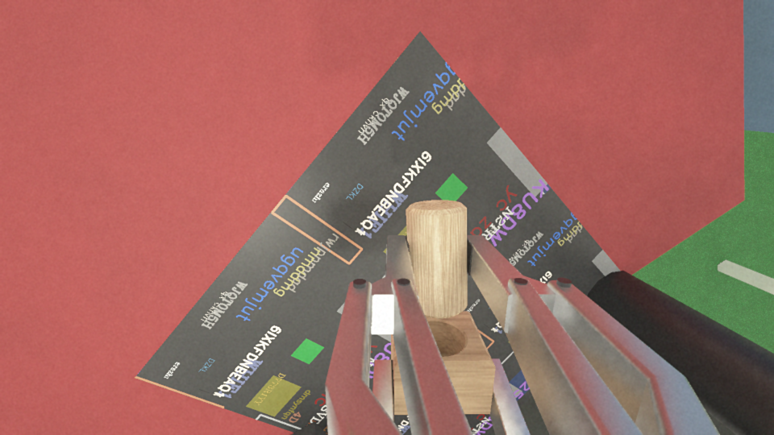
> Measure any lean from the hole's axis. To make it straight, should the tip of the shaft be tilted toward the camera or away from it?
The tip should be tilted 3° away from the camera.
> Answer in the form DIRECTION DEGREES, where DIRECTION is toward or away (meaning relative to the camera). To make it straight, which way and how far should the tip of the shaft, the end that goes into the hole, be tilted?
away 3
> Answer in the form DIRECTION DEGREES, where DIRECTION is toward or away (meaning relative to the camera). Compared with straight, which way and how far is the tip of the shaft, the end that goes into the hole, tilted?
toward 3
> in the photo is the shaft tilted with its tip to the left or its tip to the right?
right
